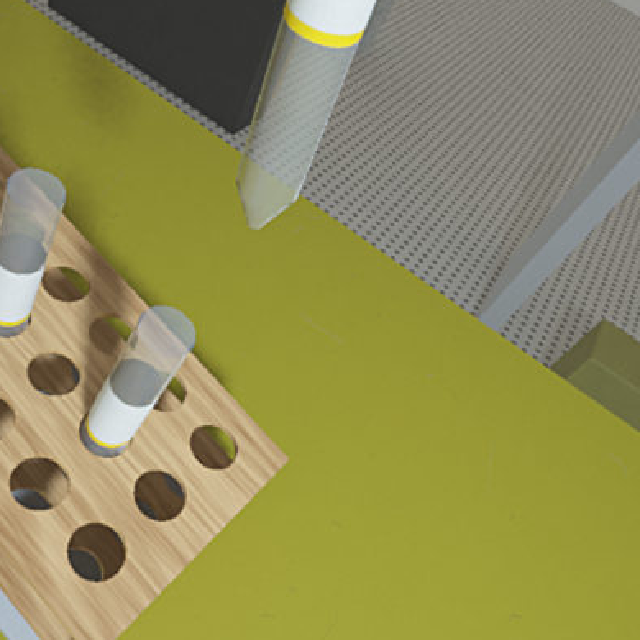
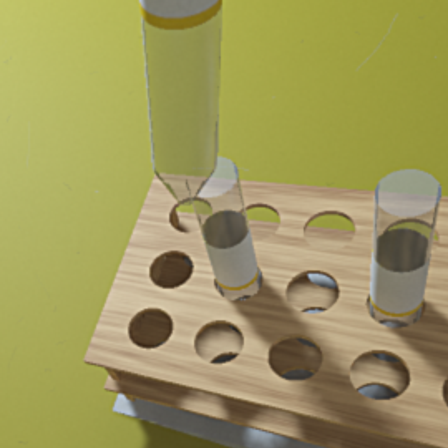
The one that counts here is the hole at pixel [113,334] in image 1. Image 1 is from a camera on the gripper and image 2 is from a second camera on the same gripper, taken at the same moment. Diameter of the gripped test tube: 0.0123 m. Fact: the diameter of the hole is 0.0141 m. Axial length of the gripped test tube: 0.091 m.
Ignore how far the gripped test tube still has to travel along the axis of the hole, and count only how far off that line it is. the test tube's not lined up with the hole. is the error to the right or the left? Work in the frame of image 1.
to the right
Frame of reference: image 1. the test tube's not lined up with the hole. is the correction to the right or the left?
to the left
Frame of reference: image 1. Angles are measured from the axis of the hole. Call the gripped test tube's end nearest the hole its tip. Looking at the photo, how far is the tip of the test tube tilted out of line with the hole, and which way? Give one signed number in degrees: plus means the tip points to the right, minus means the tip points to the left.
10.0°
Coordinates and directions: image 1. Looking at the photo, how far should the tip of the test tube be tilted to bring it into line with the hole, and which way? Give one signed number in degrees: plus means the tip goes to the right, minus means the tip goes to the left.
-10.0°
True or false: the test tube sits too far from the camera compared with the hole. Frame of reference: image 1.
False
